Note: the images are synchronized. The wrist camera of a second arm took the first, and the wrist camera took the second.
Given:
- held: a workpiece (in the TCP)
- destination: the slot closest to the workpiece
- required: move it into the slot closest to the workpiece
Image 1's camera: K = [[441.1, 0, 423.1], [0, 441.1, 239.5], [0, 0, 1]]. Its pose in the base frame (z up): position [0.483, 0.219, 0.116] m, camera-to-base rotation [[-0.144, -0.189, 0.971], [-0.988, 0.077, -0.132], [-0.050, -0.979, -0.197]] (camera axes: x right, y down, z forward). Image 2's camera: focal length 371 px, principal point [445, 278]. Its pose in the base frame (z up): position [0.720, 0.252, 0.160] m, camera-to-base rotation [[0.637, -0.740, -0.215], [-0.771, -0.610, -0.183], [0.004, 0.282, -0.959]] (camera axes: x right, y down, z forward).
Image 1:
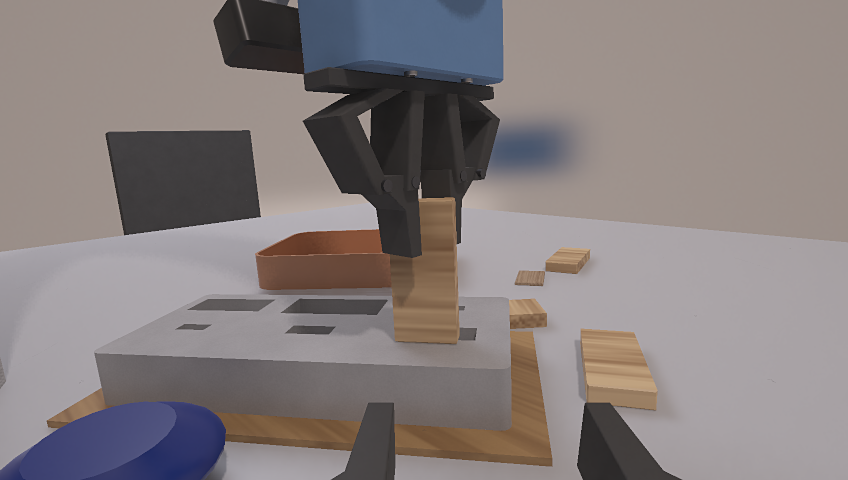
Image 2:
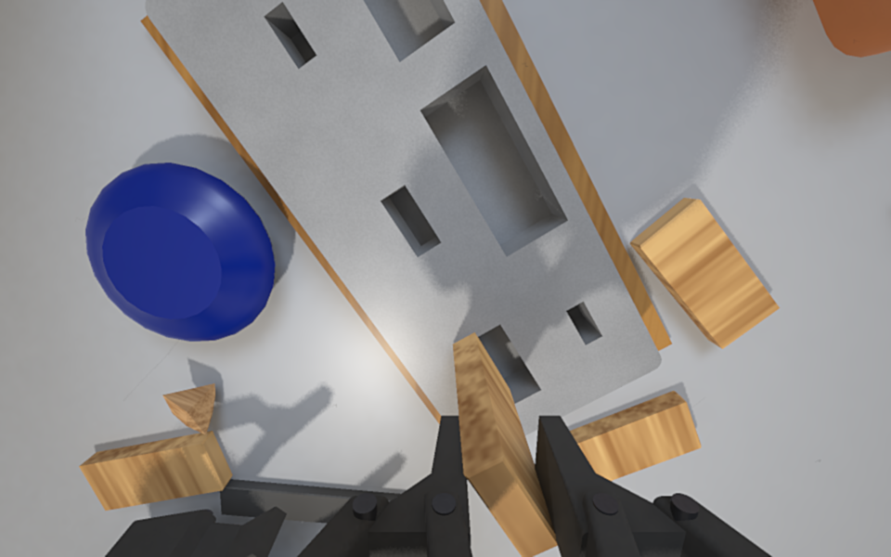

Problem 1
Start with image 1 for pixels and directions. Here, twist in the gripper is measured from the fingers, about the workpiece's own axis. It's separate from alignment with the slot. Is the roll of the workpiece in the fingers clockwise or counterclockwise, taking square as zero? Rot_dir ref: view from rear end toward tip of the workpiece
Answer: counterclockwise
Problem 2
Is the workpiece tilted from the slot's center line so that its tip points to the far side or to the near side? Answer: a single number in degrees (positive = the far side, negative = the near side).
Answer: -1
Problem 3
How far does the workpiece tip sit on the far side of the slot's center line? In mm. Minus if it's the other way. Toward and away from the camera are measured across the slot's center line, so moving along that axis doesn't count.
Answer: -6.7
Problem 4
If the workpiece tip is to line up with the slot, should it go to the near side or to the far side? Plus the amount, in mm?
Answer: 6.7 mm to the far side
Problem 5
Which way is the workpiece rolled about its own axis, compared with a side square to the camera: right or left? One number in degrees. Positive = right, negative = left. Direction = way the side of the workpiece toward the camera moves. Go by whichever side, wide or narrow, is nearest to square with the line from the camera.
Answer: -12
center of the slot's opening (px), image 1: [441, 333]
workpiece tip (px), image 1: [427, 339]
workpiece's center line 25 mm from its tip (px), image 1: [425, 287]
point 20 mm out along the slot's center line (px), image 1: [439, 293]
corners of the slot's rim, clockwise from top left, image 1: [409, 326], [477, 328], [475, 340], [403, 338]
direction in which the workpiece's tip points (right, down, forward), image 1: [0.05, 0.98, 0.18]
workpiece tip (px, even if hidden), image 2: [481, 366]
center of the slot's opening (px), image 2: [505, 366]
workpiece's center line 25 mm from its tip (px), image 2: [490, 404]
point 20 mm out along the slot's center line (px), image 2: [514, 396]
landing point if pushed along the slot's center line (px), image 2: [481, 366]
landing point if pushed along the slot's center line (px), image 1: [427, 339]
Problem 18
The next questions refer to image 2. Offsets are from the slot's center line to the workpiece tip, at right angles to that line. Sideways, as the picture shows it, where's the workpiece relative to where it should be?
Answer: Too far left
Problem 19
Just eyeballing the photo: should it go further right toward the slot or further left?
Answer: It should go further right.
